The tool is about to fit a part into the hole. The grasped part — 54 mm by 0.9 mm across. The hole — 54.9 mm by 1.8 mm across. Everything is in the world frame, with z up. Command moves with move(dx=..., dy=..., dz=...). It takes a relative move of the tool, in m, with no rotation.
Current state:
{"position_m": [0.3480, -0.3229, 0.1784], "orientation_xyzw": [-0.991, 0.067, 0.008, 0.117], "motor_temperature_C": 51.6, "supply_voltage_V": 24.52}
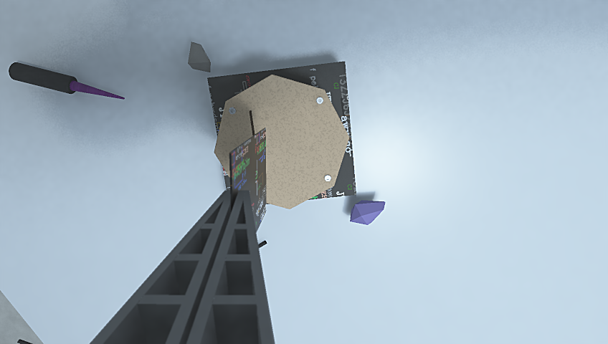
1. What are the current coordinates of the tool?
[0.3480, -0.3229, 0.1784]

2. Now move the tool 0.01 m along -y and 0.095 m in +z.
move(dx=0.0000, dy=-0.0100, dz=0.0950)
